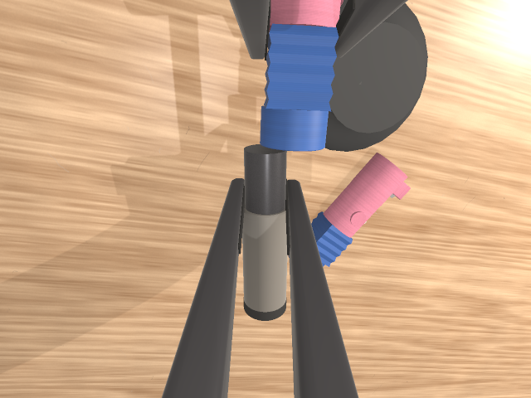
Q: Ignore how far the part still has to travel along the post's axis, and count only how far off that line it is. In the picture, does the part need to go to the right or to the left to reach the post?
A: It needs to go to the left.
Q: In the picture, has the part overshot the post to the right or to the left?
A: It has overshot to the right.
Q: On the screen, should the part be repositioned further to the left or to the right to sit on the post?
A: It should be repositioned further to the left.
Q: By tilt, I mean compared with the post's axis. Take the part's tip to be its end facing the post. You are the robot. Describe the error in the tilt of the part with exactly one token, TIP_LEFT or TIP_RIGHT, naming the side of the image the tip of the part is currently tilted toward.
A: TIP_LEFT
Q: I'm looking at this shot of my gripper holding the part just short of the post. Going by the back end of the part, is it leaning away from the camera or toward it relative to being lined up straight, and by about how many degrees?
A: Away from the camera, 3°
